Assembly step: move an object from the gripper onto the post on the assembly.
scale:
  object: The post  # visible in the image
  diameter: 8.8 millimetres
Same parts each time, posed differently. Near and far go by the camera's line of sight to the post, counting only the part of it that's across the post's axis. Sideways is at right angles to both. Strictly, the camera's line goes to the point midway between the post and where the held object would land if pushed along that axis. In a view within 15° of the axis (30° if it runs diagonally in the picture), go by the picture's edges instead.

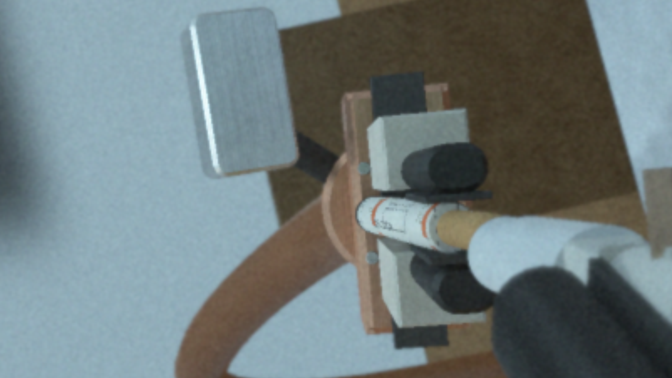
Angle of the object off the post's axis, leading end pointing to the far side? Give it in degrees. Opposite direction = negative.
+2.0
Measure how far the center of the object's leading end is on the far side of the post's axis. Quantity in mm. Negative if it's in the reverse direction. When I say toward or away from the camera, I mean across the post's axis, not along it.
-1.4
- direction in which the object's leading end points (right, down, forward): [0.00, 0.02, 1.00]
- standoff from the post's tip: 10.7 mm

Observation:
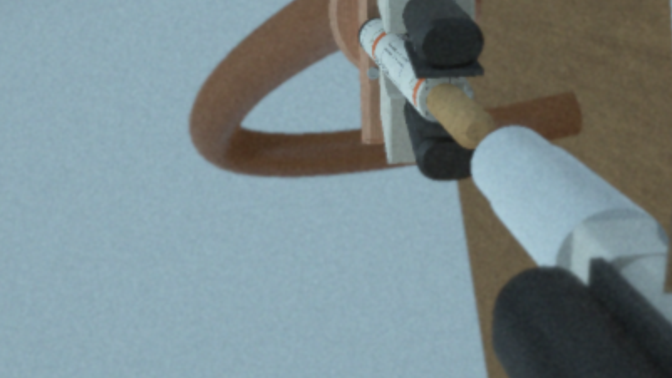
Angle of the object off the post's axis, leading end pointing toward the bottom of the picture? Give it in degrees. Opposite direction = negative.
0.0
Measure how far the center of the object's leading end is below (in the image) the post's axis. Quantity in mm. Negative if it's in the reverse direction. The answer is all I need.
0.0
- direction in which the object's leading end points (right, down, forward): [-0.02, -0.32, 0.95]
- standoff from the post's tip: 20.7 mm

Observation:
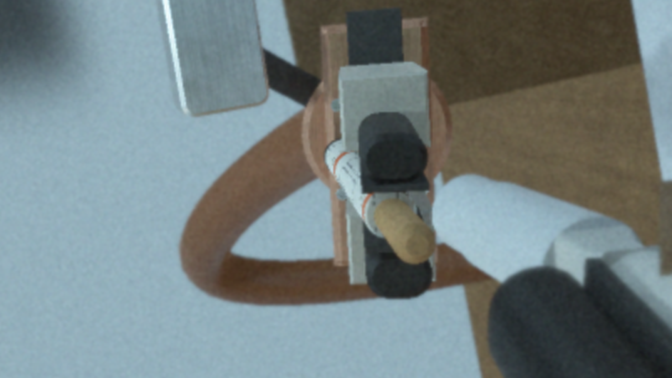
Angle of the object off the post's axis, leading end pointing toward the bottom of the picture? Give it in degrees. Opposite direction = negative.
+1.3
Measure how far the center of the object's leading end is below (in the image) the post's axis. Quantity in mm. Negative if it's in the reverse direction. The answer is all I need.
-9.7
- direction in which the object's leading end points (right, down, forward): [-0.13, -0.14, 0.98]
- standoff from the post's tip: 11.5 mm

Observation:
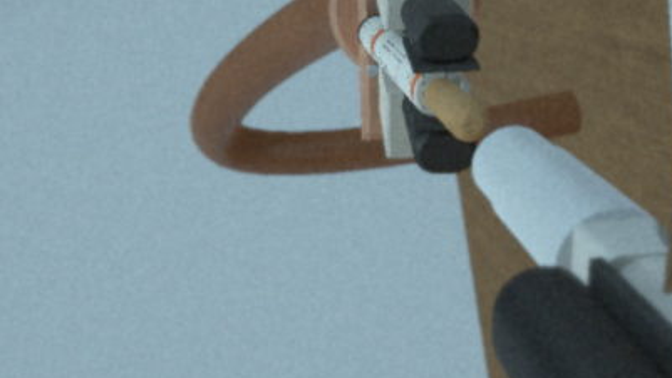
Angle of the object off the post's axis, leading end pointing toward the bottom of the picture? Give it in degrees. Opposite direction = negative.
0.0
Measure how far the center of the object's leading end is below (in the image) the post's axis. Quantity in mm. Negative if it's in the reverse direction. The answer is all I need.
+0.2
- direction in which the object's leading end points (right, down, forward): [-0.01, -0.32, 0.95]
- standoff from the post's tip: 25.4 mm

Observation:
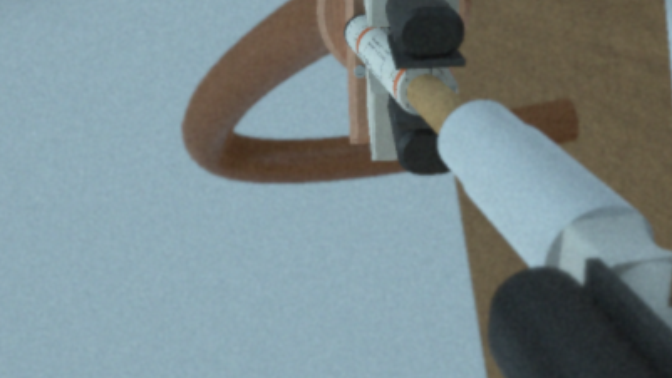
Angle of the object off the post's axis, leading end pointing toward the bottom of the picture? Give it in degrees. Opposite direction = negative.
-7.1
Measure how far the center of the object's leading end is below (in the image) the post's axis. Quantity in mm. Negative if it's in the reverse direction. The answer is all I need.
-1.8
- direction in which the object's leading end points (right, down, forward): [-0.14, -0.42, 0.90]
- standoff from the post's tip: 17.6 mm

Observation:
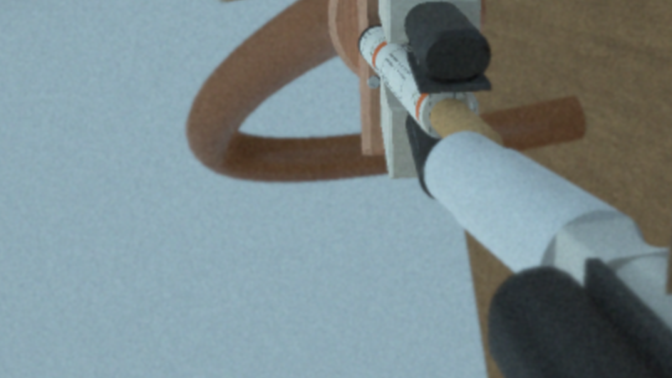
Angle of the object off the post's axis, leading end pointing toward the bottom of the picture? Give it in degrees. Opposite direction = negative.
+0.8
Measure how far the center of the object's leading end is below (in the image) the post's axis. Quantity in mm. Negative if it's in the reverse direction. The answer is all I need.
-0.1
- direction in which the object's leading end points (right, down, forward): [-0.17, -0.31, 0.94]
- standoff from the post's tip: 9.9 mm

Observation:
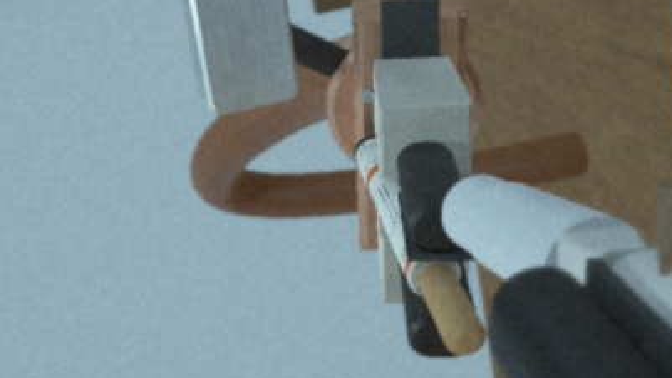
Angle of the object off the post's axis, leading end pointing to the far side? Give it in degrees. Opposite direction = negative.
+6.8
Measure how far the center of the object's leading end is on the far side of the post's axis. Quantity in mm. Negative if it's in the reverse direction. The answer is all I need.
-26.0
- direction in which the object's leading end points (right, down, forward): [-0.10, -0.14, 0.99]
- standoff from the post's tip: 1.7 mm

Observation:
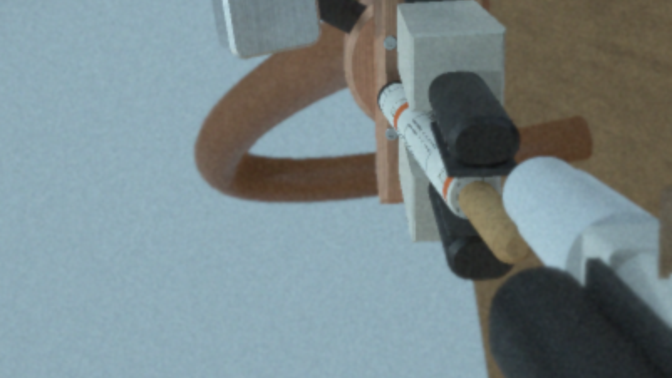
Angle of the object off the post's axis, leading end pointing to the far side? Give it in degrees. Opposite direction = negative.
+9.6
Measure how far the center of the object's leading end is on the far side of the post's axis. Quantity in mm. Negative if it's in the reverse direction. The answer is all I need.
-8.3
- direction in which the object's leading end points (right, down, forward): [0.10, -0.20, 0.97]
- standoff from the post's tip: 4.2 mm
